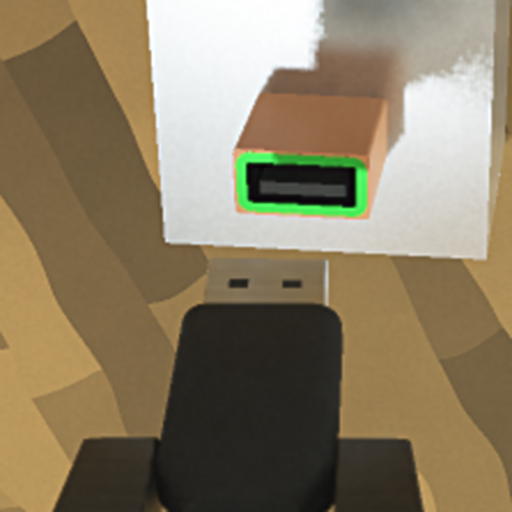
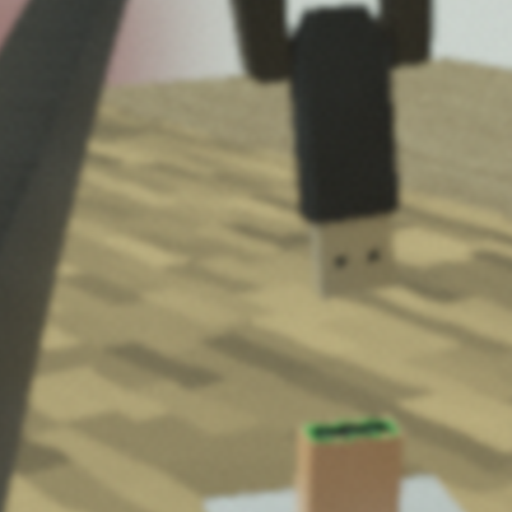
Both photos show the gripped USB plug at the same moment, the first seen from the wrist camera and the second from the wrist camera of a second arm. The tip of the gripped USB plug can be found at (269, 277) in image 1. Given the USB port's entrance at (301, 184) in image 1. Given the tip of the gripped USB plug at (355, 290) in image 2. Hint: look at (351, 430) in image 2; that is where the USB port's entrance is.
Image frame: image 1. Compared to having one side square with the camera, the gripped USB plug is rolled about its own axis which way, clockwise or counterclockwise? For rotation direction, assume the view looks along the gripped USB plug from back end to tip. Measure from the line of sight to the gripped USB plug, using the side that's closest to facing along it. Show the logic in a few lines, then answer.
Across its tip, its midline runs from (209, 277) to (328, 278)
Square to the camera, that would run from (210, 270) to (328, 285)
So it's rolled about 8° counterclockwise
So: Counterclockwise
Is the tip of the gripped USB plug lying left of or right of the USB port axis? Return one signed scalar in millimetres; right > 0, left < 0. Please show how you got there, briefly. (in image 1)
Tip at (269, 277), USB port at (301, 184)
Gap along the axis ≈ 22.4 mm
Pushed straight in, it lands at (301, 185)
Its miss has a component of 0.4 px right
Scale that way ≈ 9.13 px/mm
Offset = 0.4 / 9.13 = 0.0 mm
So: 0.0
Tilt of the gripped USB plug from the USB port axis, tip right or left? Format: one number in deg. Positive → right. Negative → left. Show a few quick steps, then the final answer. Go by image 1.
Tip at (269, 277)
30 mm back along its center line: (251, 432)
If it were straight, that would be at (215, 431)
The difference has a component of 35.1 px right
At about 11.31 px/mm, that's 35.1 / 11.31 = 3.1 mm
Its back end leans asin(3.1 / 30) = 6° that way, so its tip points left
So: -6
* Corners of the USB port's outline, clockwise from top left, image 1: (245, 161), (357, 166), (357, 208), (247, 202)
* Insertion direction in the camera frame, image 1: [0.11, -0.59, 0.80]
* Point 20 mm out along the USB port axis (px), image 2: (355, 305)
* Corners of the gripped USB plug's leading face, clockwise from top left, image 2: (314, 292), (388, 279), (397, 287), (322, 300)
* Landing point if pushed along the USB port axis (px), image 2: (350, 429)
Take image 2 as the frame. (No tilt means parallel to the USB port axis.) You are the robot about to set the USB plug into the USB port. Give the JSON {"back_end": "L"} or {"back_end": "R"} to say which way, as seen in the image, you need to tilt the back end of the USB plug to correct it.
{"back_end": "R"}
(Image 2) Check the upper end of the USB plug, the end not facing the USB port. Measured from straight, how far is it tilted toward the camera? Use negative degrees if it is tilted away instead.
2°
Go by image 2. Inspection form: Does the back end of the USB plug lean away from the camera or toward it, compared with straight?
The back end leans 2° toward the camera.
